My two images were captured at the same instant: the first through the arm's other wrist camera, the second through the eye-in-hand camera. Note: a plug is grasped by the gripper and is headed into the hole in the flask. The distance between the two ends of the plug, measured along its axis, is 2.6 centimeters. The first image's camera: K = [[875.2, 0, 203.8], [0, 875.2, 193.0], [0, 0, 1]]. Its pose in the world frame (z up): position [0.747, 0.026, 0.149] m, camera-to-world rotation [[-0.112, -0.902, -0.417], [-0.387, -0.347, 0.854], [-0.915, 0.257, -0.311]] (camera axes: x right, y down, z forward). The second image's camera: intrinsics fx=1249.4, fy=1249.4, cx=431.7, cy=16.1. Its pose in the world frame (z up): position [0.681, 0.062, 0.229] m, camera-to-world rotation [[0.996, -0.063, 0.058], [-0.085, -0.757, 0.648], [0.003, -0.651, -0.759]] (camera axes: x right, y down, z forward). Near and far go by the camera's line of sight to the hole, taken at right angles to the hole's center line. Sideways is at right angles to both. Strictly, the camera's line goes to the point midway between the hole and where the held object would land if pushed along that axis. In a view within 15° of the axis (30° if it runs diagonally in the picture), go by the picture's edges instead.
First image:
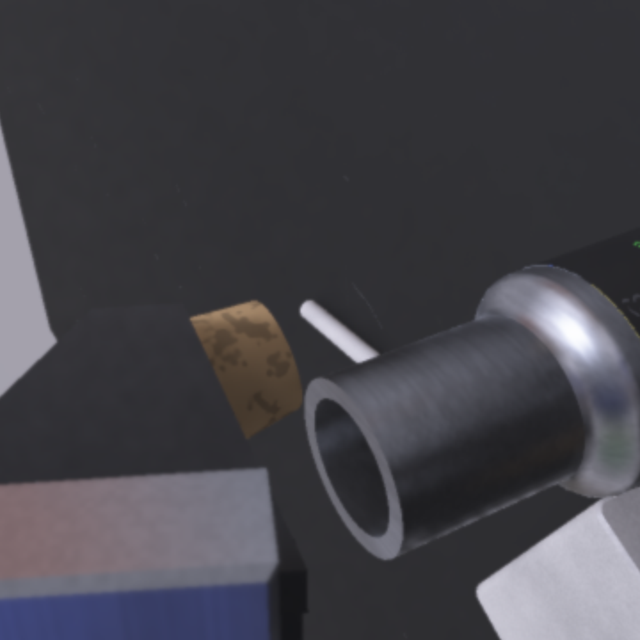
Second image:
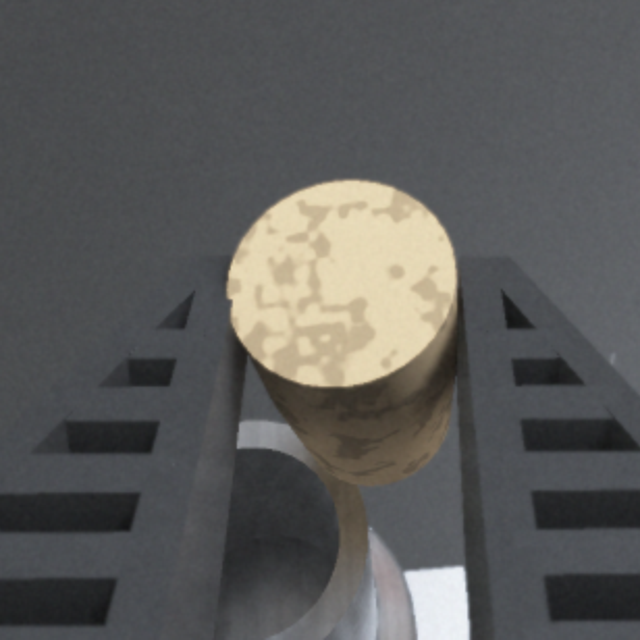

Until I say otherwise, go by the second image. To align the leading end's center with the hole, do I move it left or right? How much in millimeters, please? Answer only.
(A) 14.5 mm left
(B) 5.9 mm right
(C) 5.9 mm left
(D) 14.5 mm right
A
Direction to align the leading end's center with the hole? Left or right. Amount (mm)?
left, 14.5 mm
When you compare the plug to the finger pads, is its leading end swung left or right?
right
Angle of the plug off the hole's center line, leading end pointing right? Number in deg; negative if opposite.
4
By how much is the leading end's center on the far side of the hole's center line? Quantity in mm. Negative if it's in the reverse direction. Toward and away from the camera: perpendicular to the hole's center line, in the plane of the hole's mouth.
7.6
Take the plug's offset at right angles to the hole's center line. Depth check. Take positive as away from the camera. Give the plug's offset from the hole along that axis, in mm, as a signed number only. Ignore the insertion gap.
+7.6
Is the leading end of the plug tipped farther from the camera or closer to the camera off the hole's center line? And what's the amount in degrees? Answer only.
closer, 1°
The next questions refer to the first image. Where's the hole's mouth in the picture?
(349, 466)
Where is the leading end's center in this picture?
(274, 354)
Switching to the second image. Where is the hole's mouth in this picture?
(244, 540)
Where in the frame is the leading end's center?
(375, 409)
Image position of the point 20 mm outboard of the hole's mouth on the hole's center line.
(217, 460)
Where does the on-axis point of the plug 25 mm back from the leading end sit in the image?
(343, 285)
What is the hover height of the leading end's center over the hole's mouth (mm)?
4.6 mm
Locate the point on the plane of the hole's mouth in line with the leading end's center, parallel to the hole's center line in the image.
(376, 428)
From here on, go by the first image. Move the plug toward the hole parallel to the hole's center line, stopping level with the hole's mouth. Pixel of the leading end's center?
(305, 343)
